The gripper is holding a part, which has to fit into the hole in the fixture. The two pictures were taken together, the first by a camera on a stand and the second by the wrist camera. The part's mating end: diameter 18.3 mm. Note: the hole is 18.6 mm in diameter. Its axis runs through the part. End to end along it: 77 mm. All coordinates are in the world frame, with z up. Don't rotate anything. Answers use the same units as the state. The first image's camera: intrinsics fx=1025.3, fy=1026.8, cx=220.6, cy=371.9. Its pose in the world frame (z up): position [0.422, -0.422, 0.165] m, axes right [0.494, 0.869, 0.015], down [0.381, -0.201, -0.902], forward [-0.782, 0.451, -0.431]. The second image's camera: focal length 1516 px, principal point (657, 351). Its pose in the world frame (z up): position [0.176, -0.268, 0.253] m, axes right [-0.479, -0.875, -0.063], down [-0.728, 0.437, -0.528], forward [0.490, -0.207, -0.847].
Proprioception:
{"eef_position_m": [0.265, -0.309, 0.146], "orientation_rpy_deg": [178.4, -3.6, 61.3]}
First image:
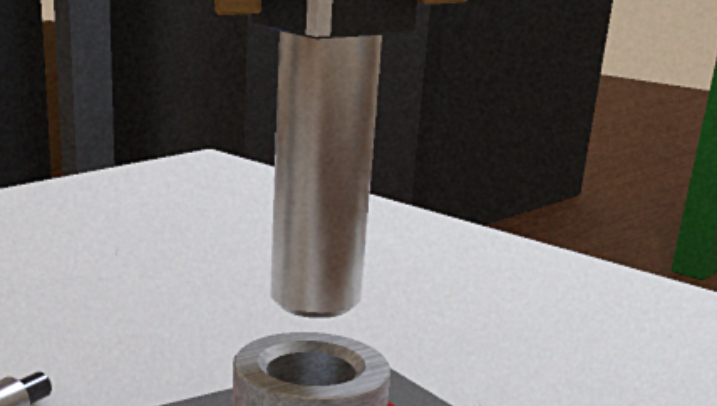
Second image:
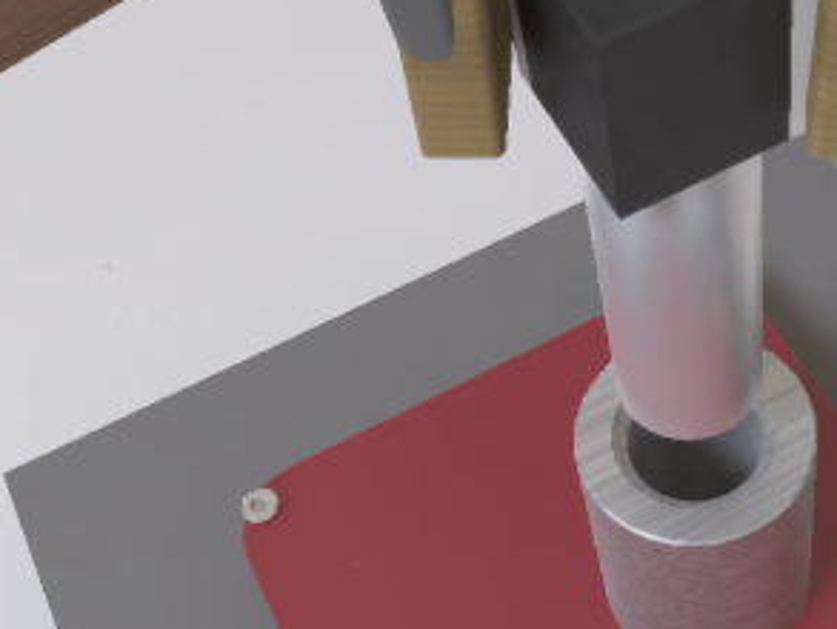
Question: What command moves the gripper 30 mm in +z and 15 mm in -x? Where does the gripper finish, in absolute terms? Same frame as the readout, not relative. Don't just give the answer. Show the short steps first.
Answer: Now at [0.265, -0.309, 0.146]
Move by [-0.015, 0.000, 0.030]
x: 0.265 - 0.015 = 0.250
y: -0.309 + 0.000 = -0.309
z: 0.146 + 0.030 = 0.176
Final answer: [0.250, -0.309, 0.176]
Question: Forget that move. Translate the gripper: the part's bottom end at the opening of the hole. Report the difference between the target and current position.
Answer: [0.000, 0.000, -0.013]
